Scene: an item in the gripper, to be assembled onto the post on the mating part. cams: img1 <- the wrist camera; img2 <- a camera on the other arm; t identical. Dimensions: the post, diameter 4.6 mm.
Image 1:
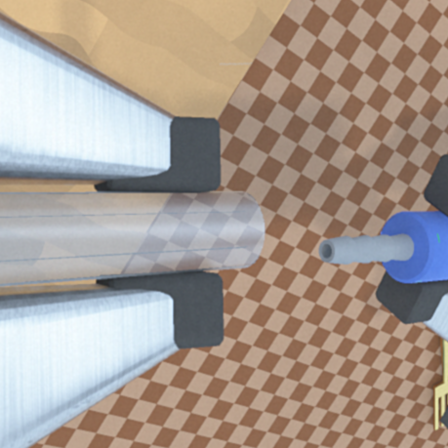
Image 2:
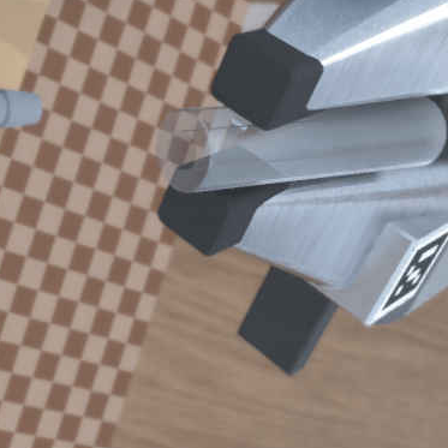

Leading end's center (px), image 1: (242, 229)
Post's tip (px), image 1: (326, 251)
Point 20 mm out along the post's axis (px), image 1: (225, 256)
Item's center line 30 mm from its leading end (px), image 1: (27, 238)
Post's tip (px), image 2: (34, 108)
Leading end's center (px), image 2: (182, 150)
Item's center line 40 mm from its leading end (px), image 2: (401, 131)
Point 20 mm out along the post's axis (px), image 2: (173, 107)
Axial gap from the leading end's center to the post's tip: 20.1 mm
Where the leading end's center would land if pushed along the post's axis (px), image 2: (40, 154)
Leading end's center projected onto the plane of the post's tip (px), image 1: (345, 227)

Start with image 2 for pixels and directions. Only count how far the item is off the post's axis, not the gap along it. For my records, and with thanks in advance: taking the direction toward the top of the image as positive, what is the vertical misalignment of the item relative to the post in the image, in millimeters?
-5.3 mm

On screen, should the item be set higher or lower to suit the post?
higher

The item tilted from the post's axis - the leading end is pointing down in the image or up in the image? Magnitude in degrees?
Down, 3°

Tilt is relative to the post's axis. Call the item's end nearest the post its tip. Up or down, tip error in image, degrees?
Down 3°

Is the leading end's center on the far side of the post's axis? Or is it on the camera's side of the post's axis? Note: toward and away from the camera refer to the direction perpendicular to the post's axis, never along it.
Camera's side

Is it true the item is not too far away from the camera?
Yes

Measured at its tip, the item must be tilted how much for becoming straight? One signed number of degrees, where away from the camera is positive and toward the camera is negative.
+3°

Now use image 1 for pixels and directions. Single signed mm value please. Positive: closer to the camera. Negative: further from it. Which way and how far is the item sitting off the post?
4.2

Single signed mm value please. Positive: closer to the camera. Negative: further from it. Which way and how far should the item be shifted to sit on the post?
-4.2

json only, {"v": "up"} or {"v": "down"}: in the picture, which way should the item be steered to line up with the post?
{"v": "down"}

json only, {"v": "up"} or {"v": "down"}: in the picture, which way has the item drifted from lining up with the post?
{"v": "up"}
